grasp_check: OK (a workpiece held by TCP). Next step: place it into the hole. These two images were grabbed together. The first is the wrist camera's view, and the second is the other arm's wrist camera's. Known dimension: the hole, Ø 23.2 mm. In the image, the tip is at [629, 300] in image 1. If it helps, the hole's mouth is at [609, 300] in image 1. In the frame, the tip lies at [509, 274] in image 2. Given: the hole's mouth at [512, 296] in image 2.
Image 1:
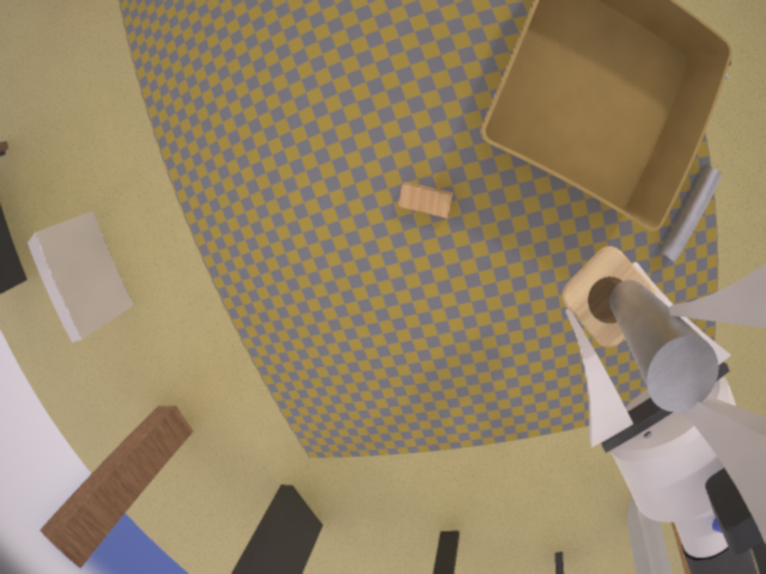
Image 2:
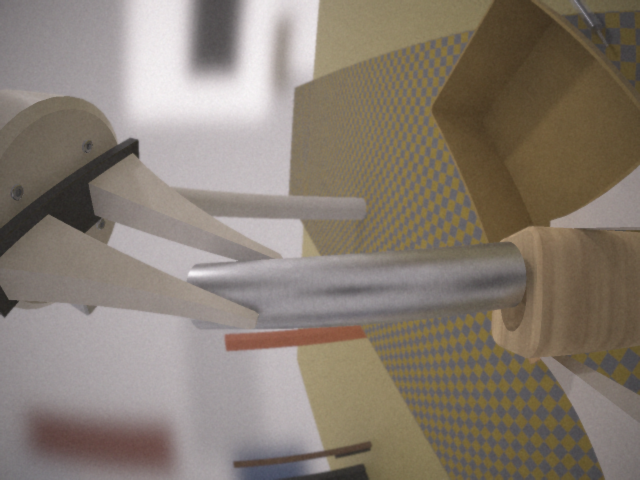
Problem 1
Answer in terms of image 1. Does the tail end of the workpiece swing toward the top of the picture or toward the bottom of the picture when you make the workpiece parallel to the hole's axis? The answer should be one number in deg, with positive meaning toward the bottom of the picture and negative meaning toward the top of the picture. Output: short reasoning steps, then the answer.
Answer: Tip at [629, 300]
50 mm back along its center line: [650, 328]
If it were straight, that would be at [652, 304]
The difference has a component of 24.3 px toward the bottom of the picture
At about 2.83 px/mm, that's 24.3 / 2.83 = 8.6 mm
Its tail end leans asin(8.6 / 50) = 10° that way, so its tip points toward the top of the picture
Answer: -10

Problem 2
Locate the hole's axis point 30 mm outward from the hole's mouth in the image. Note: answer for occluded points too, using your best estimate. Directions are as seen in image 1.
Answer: [618, 301]

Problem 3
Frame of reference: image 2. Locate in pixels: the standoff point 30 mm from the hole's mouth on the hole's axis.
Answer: [426, 295]

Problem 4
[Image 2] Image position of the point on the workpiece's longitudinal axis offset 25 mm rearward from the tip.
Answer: [435, 282]

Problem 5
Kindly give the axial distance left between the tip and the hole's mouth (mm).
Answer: 4.2 mm

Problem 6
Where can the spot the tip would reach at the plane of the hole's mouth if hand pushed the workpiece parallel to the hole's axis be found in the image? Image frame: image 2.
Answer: [520, 274]

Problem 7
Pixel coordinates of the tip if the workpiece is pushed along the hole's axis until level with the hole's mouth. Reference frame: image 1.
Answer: [628, 300]
